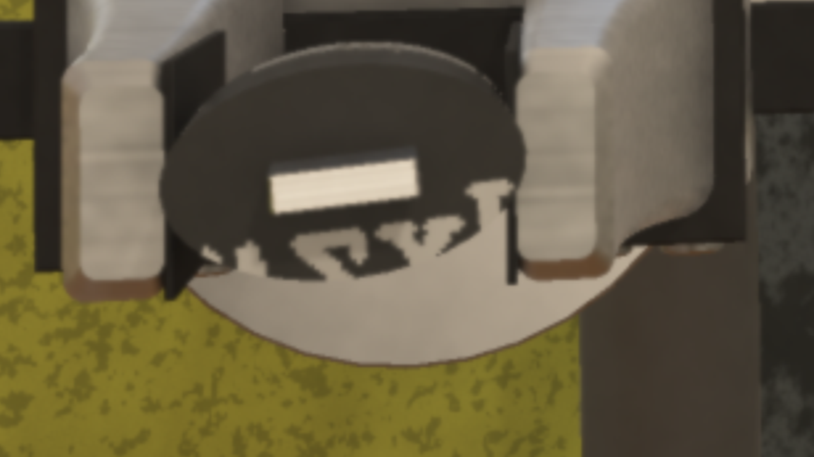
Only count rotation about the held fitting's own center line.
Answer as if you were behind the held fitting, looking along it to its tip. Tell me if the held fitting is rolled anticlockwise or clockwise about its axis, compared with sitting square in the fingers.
Clockwise

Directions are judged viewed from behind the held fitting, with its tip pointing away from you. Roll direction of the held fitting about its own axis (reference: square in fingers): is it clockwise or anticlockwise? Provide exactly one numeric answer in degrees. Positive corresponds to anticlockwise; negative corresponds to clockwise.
-5
